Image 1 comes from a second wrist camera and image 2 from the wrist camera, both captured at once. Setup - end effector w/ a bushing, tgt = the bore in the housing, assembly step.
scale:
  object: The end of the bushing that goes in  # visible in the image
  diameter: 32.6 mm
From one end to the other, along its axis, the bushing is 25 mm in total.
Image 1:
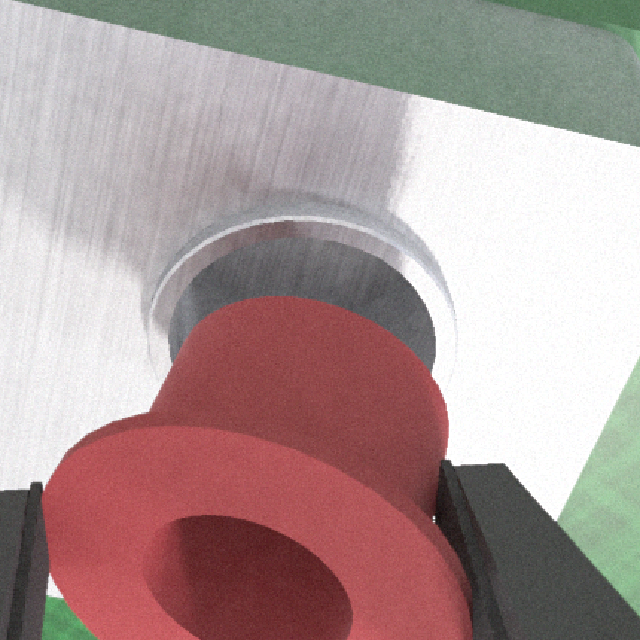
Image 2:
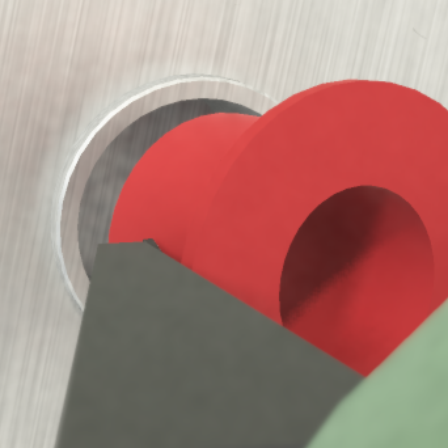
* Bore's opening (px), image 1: (301, 348)
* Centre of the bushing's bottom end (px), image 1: (308, 406)
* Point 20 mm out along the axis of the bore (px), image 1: (296, 470)
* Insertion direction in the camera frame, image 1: [0.05, -0.46, 0.89]
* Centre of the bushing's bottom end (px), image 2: (219, 242)
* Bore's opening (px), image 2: (196, 220)
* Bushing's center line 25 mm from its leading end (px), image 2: (359, 284)
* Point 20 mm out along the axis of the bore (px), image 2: (261, 263)
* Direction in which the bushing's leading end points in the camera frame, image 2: [-0.42, -0.07, 0.90]
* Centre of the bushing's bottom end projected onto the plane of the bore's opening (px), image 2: (188, 221)
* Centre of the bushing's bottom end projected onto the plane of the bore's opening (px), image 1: (310, 349)

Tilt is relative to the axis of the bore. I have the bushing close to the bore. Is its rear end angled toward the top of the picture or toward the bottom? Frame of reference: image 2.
Top

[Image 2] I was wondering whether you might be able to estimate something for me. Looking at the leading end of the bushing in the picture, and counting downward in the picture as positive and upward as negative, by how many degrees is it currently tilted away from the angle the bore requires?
+4.0°

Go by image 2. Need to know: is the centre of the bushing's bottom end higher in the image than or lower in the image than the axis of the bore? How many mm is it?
0.0 mm

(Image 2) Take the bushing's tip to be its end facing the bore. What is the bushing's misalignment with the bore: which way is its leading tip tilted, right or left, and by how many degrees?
Left, 12.9 degrees

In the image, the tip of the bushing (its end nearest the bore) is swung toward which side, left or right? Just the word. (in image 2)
left

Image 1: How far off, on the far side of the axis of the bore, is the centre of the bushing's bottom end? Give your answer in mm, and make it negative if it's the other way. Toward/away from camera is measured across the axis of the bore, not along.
0.0

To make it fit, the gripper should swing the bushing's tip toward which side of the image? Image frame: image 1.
Left

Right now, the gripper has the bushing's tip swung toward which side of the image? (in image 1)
Right
